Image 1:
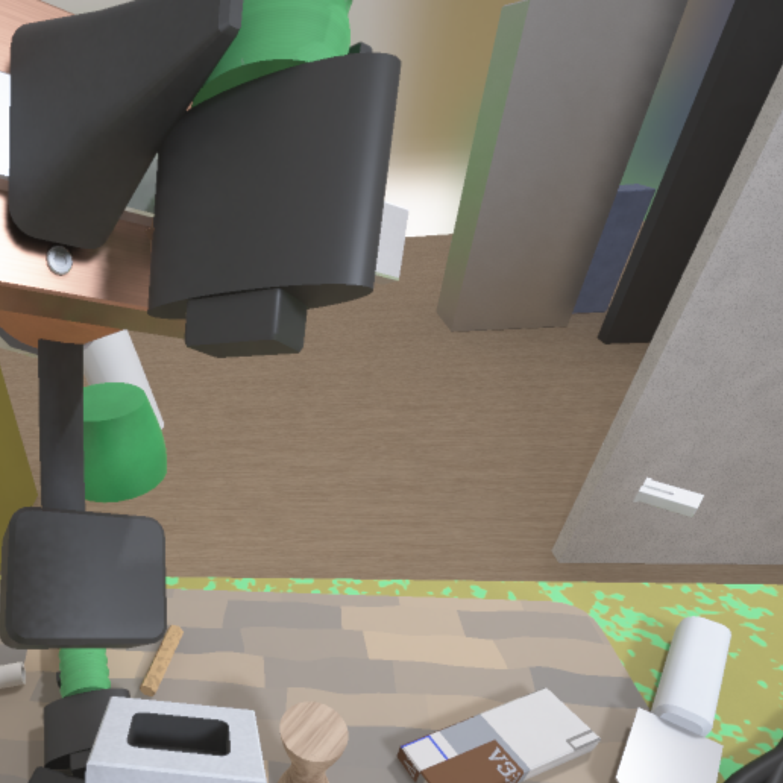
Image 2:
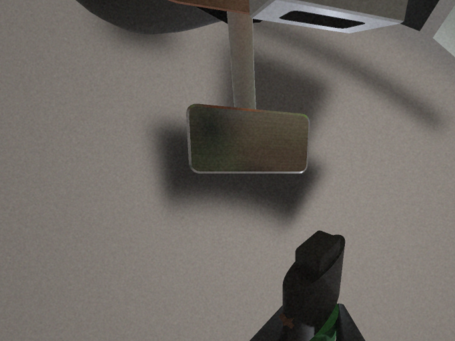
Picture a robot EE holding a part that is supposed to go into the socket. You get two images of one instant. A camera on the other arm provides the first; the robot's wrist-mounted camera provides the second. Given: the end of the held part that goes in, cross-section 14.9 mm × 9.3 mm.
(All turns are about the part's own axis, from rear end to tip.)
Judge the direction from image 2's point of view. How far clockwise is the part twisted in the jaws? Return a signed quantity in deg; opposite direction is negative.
+27
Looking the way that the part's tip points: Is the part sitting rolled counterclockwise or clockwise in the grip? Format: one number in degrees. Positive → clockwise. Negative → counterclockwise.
-27
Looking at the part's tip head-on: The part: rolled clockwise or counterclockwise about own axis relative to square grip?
Clockwise
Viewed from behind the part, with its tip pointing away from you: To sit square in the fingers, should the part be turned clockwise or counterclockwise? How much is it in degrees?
27° clockwise
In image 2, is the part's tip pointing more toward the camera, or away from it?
Toward
